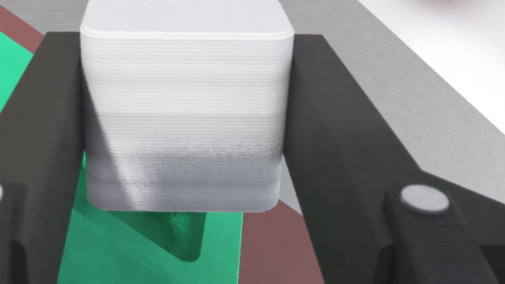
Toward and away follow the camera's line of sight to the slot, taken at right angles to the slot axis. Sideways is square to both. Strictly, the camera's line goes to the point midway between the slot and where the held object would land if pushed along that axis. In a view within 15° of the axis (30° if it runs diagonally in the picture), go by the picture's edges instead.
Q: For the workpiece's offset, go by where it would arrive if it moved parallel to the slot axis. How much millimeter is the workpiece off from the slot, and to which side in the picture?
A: 6.9 mm to the right

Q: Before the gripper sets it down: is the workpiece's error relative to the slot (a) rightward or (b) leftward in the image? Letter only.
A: a

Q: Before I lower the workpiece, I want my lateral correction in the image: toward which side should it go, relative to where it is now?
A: The left.

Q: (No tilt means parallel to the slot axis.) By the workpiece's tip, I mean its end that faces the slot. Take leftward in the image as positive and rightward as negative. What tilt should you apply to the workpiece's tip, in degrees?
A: 34°

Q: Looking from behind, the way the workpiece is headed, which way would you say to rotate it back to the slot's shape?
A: Clockwise.

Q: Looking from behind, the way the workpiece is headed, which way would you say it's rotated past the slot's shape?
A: Counterclockwise.

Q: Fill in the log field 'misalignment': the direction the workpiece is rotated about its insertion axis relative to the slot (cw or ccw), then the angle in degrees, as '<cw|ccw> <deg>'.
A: ccw 8

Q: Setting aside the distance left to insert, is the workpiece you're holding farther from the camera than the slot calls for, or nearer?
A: Nearer

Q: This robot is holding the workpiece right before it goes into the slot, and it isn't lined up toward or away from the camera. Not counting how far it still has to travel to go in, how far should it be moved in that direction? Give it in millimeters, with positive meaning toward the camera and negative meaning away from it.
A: -2.8 mm
